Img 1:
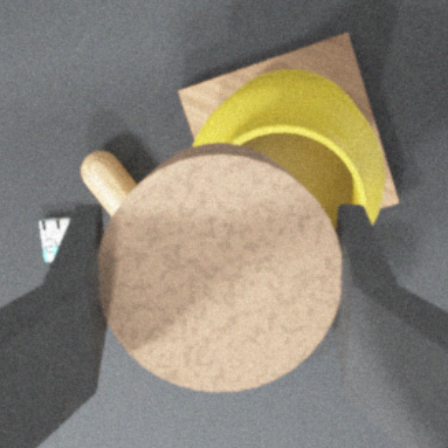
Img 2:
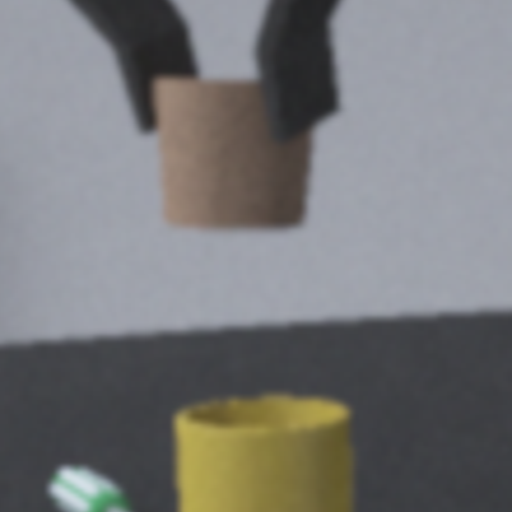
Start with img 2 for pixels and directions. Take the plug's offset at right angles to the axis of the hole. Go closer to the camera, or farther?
Closer.
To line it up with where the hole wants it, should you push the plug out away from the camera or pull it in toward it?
Pull in
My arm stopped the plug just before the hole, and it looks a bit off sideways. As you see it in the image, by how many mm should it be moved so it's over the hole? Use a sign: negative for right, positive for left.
-5.0 mm
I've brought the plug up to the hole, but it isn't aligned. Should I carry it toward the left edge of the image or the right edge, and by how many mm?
The right edge, 5.0 mm
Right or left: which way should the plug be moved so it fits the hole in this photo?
right
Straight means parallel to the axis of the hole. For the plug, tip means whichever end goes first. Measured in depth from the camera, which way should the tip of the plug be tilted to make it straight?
Toward the camera
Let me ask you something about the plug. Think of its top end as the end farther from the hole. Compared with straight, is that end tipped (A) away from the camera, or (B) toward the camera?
B
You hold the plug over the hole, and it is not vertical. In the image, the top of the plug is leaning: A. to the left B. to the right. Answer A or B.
B
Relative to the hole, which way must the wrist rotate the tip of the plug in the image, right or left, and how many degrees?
Right, 3 degrees
